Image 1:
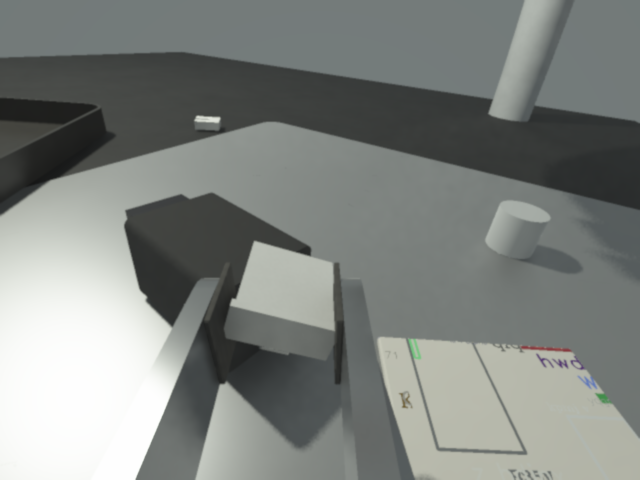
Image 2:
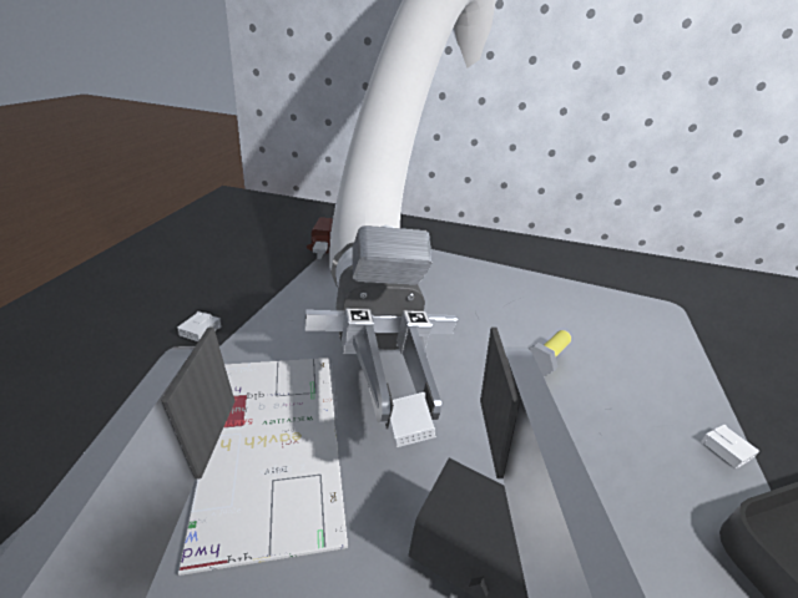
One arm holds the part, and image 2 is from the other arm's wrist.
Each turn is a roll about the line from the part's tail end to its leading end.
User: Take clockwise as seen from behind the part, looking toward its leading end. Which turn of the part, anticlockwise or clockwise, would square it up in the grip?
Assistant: Anticlockwise
